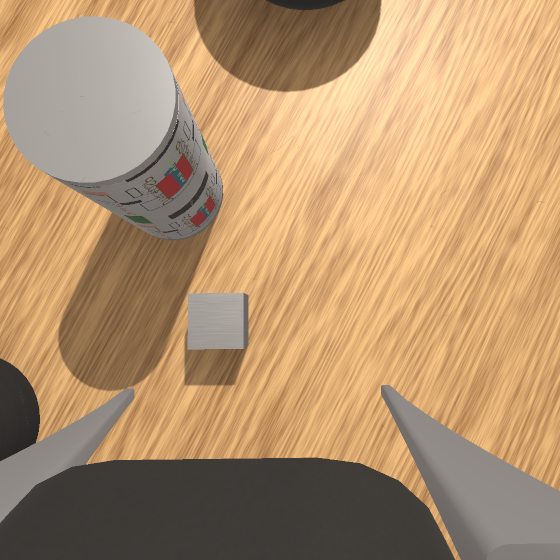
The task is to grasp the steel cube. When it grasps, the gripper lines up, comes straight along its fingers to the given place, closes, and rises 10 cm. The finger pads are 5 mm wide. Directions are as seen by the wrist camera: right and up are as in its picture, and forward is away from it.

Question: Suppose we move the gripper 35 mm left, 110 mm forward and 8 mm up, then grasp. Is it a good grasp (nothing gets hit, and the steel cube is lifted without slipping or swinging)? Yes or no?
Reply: Yes

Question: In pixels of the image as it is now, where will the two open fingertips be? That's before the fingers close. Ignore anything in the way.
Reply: (140, 330) and (279, 328)

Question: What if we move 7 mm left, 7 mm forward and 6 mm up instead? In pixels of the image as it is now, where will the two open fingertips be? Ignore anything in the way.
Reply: (121, 371) and (356, 367)

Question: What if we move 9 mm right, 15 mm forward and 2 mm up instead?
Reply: (170, 376) and (393, 373)

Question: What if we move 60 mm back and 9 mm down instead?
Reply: (31, 519) and (453, 514)

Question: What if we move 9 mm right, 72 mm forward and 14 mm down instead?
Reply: (200, 381) and (365, 379)

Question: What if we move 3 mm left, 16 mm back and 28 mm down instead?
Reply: (104, 498) and (383, 495)

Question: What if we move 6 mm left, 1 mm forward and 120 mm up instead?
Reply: (116, 49) and (362, 44)

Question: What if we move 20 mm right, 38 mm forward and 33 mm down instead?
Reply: (210, 445) and (405, 442)
